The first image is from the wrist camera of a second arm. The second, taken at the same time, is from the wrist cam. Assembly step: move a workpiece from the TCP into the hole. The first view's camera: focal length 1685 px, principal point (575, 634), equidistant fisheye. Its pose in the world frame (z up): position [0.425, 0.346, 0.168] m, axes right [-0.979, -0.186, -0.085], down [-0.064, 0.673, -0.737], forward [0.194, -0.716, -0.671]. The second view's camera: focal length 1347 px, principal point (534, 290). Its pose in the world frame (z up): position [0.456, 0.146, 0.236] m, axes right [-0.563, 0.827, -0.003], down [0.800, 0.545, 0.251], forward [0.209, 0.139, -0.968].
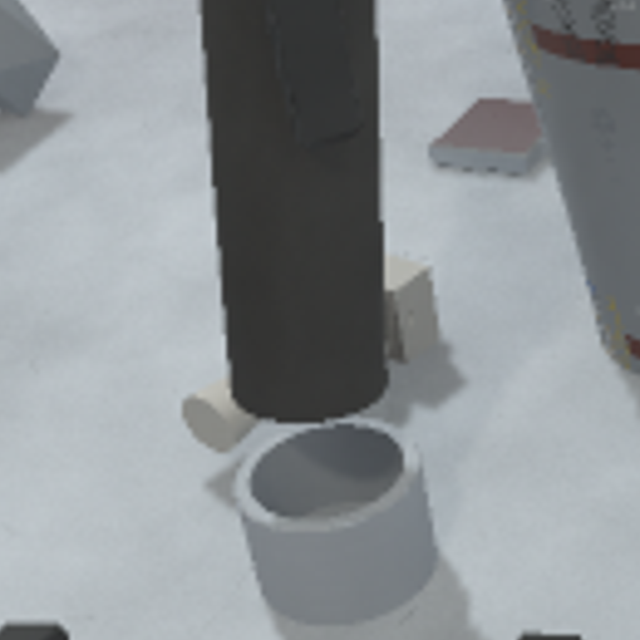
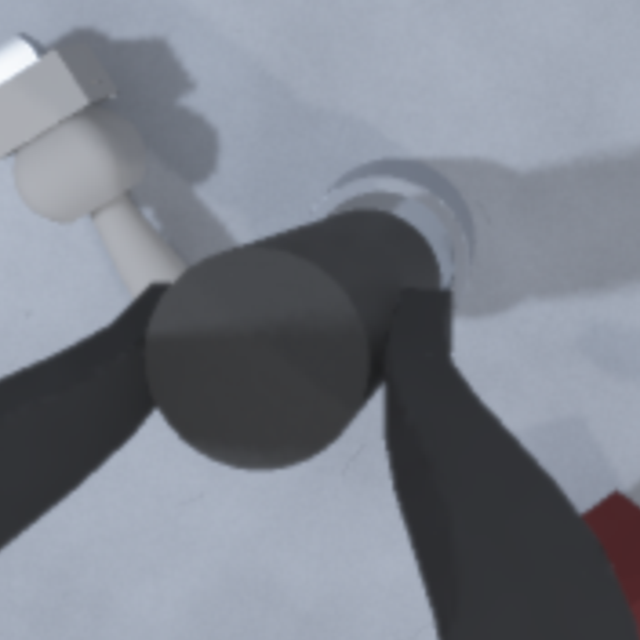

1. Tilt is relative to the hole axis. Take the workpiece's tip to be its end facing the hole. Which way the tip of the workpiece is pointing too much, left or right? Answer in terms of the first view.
It points too much to the left.
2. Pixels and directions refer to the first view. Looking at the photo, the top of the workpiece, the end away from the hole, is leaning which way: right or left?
right
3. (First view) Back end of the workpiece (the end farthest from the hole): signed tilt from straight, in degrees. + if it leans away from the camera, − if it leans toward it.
3°
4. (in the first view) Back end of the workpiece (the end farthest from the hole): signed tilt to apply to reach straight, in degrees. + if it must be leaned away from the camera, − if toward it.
-3°
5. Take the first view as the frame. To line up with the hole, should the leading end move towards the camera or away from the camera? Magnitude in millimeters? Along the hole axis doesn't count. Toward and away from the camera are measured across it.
0.8 mm towards
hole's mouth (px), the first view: (326, 470)
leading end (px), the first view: (309, 384)
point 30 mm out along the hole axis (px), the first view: (290, 302)
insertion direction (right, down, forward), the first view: [0.09, 0.74, 0.67]
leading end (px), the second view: (366, 284)
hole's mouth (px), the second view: (382, 263)
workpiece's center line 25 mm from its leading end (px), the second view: (336, 304)
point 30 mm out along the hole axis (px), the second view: (359, 311)
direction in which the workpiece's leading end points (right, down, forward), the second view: [0.04, -0.12, 0.99]
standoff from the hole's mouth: 15.3 mm
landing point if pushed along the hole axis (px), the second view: (378, 261)
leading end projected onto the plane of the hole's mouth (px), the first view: (327, 467)
